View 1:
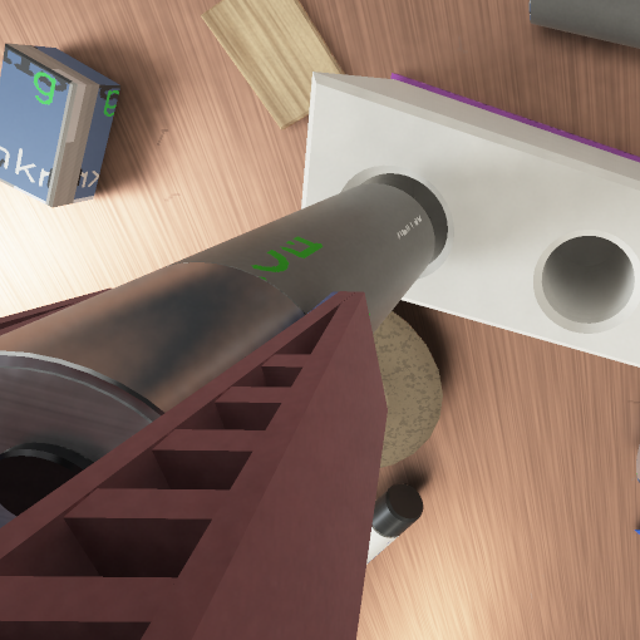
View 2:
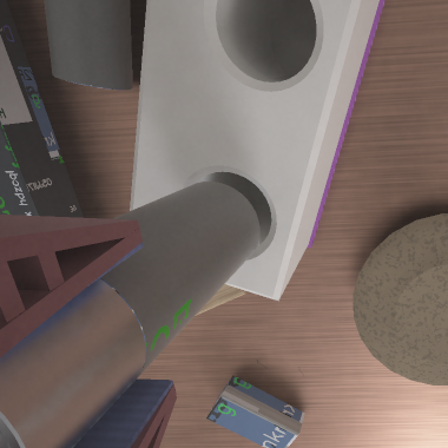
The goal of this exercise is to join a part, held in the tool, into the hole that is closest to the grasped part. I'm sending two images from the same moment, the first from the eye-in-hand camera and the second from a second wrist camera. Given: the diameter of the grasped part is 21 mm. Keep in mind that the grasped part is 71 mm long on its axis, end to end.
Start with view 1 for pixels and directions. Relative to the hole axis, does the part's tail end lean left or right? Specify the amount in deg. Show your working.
Tip at x=383, y=235
50 mm back along its center line: x=230, y=351
If it were straight, that would be at x=213, y=352
The difference has a component of 17.3 px right
At about 9.07 px/mm, that's 17.3 / 9.07 = 1.9 mm
Its tail end leans asin(1.9 / 50) = 2° that way, so its tip points left
Final answer: 2° right
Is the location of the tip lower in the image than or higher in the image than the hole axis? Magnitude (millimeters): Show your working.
Tip at x=383, y=235, hole at x=395, y=225
Gap along the axis ≈ 7.4 mm
Pushed straight in, it lands at x=395, y=226
Its miss has a component of 0.9 px down in the image
Scale that way ≈ 4.59 px/mm
Offset = 0.9 / 4.59 = 0.2 mm
Final answer: 0.2 mm lower
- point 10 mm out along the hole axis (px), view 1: x=378, y=237
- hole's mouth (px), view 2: x=227, y=216
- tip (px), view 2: x=217, y=225
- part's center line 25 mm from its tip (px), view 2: x=164, y=262
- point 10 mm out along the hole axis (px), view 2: x=212, y=228
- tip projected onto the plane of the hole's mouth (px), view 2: x=228, y=216
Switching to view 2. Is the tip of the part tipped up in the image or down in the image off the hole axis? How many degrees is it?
2° down
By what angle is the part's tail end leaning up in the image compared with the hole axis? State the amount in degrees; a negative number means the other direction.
2
